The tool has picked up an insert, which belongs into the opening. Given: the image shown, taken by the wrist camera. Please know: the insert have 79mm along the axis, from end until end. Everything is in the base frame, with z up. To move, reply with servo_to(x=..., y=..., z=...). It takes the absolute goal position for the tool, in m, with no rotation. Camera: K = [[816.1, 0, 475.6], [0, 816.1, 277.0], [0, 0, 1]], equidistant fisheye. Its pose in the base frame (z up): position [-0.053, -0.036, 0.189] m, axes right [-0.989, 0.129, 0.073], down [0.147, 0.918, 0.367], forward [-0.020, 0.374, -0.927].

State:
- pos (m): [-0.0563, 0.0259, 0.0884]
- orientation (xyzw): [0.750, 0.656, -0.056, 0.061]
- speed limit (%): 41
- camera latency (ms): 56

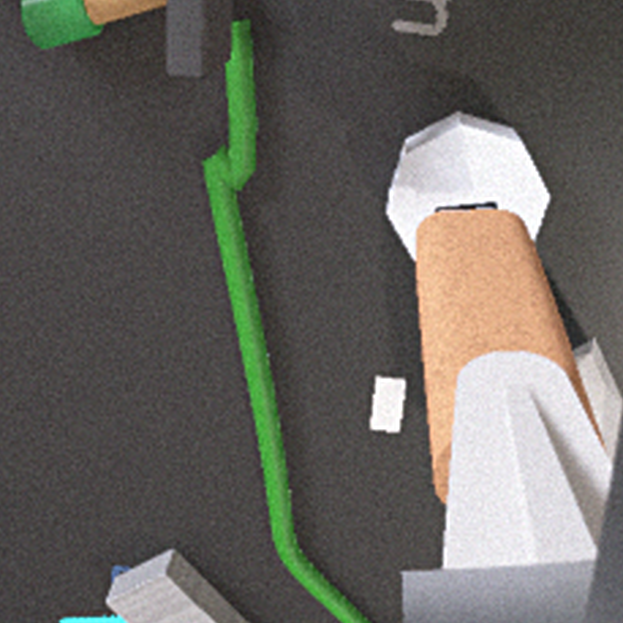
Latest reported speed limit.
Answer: 41%
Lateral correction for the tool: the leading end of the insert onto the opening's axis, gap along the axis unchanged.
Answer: servo_to(x=-0.0566, y=0.0280, z=0.0884)
